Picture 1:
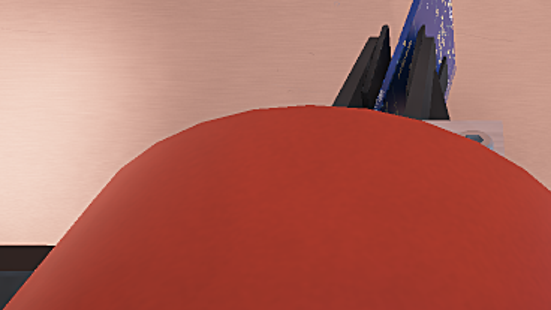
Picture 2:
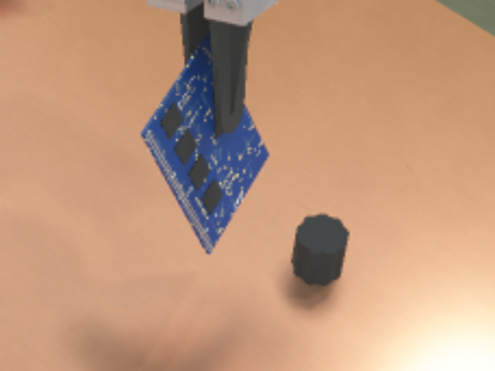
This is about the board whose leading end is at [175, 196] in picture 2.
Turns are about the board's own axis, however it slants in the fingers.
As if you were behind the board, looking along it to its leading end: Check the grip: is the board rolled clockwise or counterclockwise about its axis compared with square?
Clockwise
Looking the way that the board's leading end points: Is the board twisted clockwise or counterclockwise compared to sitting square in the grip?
Clockwise
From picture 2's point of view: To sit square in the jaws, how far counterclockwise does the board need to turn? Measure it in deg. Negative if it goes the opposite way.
-11
